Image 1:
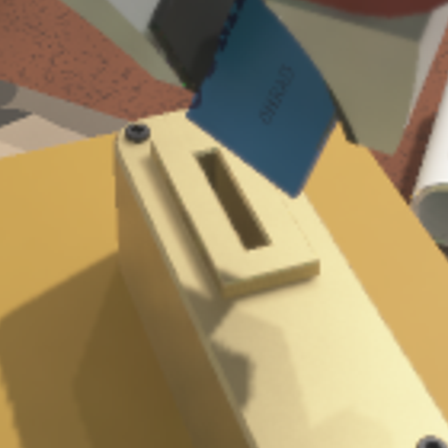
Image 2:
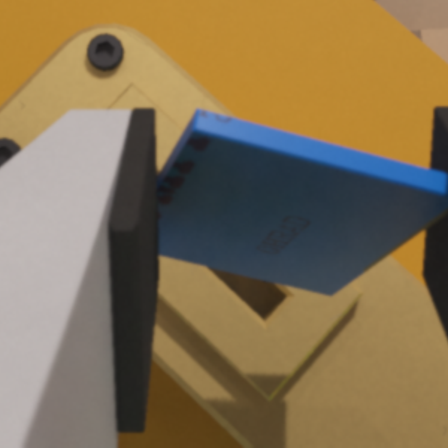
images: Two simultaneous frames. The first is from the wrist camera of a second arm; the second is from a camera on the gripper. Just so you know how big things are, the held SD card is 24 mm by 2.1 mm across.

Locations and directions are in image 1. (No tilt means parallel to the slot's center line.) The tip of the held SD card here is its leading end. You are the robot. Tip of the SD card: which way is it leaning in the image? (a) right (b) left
b
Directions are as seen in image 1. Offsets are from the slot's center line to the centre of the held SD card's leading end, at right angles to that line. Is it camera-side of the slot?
Yes.
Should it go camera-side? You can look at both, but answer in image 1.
No.
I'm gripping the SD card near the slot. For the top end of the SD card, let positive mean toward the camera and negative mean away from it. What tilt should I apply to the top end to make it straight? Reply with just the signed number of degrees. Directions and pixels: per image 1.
6.1
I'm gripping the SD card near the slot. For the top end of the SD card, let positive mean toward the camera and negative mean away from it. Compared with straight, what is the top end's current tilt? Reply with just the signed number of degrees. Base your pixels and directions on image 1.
-6.1
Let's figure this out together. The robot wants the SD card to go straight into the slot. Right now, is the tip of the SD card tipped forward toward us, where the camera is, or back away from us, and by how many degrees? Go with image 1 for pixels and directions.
Forward toward us, 6.1 degrees.
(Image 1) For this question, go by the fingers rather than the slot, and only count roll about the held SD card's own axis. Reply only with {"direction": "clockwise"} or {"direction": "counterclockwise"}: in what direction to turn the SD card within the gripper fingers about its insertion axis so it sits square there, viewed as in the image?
{"direction": "counterclockwise"}
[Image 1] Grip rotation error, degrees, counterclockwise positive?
-9.4°
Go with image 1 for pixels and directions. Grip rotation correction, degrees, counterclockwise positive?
+9.4°
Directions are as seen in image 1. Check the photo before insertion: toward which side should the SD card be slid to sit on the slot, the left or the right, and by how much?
The left, 1.6 mm
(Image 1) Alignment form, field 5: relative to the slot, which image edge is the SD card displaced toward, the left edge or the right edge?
Right edge
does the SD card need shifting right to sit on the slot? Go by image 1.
no
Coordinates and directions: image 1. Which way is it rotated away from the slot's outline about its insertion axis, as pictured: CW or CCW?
CCW
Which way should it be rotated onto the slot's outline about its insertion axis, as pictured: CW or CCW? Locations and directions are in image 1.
CW
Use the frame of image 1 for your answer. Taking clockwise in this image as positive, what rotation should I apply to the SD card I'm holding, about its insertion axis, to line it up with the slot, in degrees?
+31.7°
